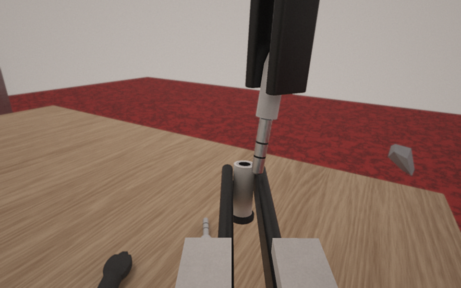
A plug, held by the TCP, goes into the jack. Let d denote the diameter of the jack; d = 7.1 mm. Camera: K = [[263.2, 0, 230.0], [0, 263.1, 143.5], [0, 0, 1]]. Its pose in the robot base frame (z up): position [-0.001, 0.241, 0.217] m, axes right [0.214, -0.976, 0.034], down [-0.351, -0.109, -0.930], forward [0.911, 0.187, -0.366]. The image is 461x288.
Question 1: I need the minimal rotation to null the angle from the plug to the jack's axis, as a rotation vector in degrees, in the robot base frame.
[-5, -1, 1]
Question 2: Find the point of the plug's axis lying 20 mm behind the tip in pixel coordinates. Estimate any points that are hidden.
[263, 136]
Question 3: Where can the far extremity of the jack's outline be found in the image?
[244, 162]
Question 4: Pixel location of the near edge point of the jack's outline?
[244, 166]
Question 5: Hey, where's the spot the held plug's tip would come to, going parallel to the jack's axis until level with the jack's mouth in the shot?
[256, 173]
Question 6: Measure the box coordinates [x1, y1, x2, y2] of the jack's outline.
[238, 161, 250, 166]
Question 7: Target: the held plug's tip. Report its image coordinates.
[256, 172]
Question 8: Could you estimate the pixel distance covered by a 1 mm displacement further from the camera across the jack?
0.6
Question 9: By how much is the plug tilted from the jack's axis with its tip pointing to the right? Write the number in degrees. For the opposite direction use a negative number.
-5
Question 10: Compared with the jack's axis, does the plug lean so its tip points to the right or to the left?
left
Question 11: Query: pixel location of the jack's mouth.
[244, 164]
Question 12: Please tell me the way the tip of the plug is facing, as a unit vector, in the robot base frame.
[-0.12, 0.07, -0.99]
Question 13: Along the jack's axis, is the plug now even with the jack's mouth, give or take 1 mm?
yes
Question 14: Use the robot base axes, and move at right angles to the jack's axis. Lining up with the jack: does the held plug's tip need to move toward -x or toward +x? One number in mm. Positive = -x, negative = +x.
-12
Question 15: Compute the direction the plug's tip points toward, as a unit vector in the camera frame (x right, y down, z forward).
[-0.13, 0.95, 0.27]
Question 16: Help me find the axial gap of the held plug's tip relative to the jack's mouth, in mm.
0 mm
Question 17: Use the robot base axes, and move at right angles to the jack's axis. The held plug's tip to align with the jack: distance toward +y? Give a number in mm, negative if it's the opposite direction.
9
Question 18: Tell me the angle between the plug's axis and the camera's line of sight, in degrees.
69 degrees
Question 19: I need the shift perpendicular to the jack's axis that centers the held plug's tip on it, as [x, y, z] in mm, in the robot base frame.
[12.3, 8.5, -1.4]
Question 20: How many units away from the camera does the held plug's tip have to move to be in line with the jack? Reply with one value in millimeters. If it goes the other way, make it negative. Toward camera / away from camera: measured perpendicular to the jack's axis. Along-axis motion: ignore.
13
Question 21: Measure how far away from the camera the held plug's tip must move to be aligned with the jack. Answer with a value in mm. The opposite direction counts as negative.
13
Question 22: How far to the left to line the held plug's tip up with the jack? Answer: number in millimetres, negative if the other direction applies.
7
